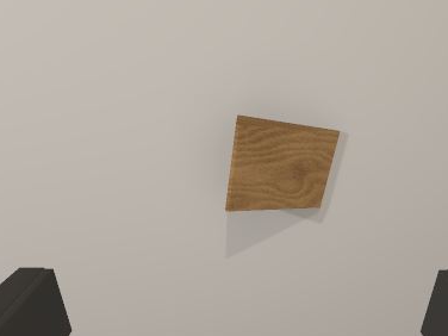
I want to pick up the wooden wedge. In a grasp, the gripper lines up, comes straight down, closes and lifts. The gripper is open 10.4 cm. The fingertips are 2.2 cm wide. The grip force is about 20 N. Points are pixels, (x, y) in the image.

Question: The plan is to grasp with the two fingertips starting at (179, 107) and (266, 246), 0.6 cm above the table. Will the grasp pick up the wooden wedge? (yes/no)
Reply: no
